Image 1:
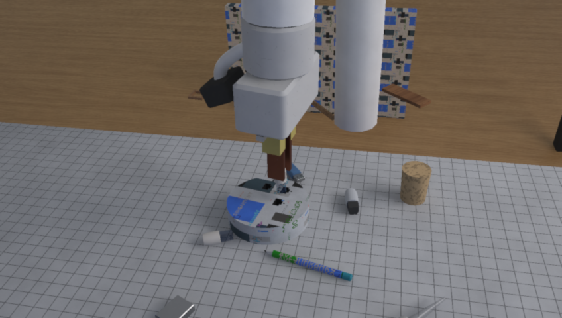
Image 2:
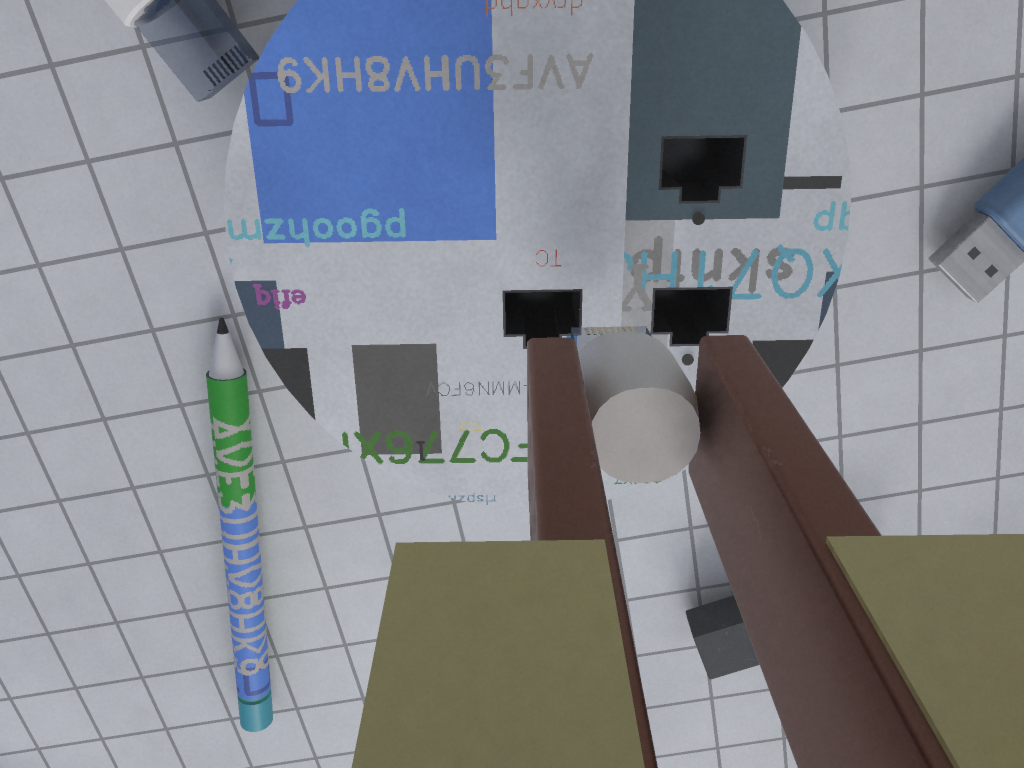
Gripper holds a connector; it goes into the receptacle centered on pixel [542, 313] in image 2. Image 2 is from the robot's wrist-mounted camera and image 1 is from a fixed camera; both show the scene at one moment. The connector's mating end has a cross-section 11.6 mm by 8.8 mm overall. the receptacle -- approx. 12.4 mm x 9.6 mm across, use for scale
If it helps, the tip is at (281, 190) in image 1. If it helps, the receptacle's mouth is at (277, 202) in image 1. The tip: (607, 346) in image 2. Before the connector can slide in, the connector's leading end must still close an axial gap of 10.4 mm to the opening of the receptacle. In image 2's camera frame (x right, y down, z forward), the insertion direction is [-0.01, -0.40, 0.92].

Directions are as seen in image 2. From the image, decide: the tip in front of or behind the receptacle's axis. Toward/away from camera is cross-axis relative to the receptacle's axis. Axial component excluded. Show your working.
Image 2: tip at (607, 346), receptacle at (542, 313)
Image 1: tip at (281, 190), receptacle at (277, 202)
Let g be the gap along the axis, d the offset away from image 2's camera, and s the offset to the right in image 2
s ≈ 9.0 mm
In image 2 it looks 6.6 mm out along the axis: 0.33 g + 0.94 d - 0.09 s = 6.6
In image 1 it looks 13.2 mm out along the axis: 0.78 g - 0.11 d + 0.61 s = 13.2
Solving: g = 10.5 mm, d = 4.2 mm
=> behind
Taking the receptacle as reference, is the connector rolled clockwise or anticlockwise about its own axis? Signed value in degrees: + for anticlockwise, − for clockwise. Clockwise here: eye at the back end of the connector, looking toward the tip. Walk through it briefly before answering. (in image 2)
Across its tip, its midline runs from (570, 347) to (644, 345)
Matched to the receptacle, that would run from (570, 347) to (644, 345)
So it's rolled about 0°
=> 0
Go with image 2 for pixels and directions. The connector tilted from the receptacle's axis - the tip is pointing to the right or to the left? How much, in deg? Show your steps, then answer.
Tip at (607, 346)
30 mm back along its center line: (639, 422)
If it were straight, that would be at (635, 434)
The difference has a component of 5.8 px to the right
At about 8.16 px/mm, that's 5.8 / 8.16 = 0.7 mm
Its back end leans asin(0.7 / 30) = 1° that way, so its tip points to the left
=> left, 1°
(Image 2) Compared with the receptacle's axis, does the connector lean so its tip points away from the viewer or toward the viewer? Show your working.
Tip at (607, 346)
30 mm back along its center line: (639, 422)
If it were straight, that would be at (635, 434)
The difference has a component of 10.3 px toward the viewer
At about 7.18 px/mm, that's 10.3 / 7.18 = 1.4 mm
Its back end leans asin(1.4 / 30) = 3° that way, so its tip points away from the viewer
=> away
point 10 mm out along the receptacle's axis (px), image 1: (276, 195)
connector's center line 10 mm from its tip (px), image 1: (280, 184)
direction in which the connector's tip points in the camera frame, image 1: [0.08, 0.84, 0.53]
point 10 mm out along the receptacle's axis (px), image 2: (545, 334)
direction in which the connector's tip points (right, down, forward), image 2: [-0.02, -0.35, 0.94]
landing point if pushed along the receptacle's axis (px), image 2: (600, 324)
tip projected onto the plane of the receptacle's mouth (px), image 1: (281, 197)
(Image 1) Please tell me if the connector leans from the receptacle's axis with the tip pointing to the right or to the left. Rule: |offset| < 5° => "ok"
ok
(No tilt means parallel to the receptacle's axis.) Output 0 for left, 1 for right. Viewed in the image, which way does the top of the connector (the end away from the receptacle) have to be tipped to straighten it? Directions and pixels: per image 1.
1
